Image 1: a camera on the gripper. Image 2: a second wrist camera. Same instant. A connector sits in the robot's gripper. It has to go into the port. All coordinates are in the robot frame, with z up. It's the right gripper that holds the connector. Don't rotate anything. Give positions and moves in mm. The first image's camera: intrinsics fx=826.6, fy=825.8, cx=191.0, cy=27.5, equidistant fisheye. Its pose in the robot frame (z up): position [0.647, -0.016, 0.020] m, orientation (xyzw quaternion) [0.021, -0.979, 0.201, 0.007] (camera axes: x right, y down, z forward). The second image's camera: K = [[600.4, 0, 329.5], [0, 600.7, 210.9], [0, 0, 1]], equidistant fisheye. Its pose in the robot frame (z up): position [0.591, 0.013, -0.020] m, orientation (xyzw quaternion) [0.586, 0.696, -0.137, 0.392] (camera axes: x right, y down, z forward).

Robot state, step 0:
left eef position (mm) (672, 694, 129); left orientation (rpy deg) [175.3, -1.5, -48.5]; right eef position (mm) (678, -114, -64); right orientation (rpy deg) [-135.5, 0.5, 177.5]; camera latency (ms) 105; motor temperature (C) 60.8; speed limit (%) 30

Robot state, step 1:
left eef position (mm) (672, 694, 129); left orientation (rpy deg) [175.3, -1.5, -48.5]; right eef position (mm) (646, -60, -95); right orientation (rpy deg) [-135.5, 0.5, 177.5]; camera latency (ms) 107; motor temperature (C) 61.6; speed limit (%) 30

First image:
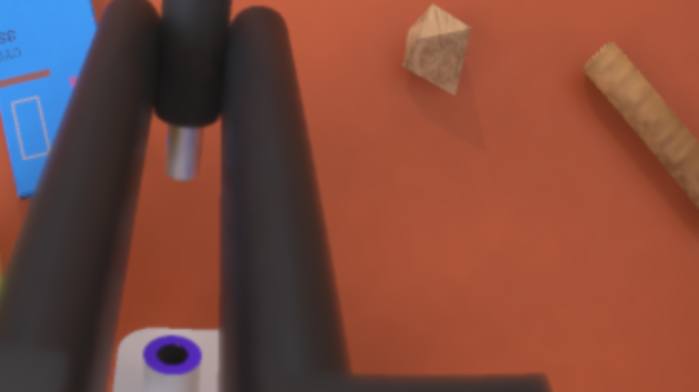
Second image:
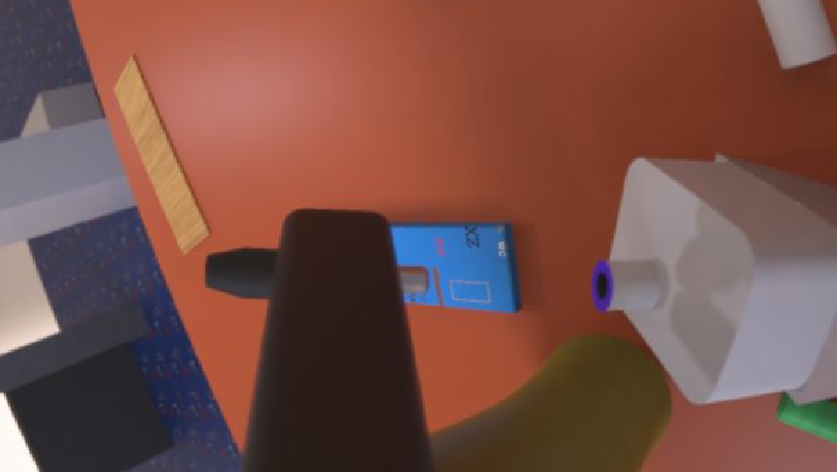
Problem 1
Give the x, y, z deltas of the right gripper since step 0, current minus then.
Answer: (-32, 54, -31)
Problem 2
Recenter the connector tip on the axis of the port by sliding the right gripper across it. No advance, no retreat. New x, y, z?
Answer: (646, -58, -93)
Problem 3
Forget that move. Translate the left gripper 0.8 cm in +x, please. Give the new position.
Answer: (680, 694, 129)
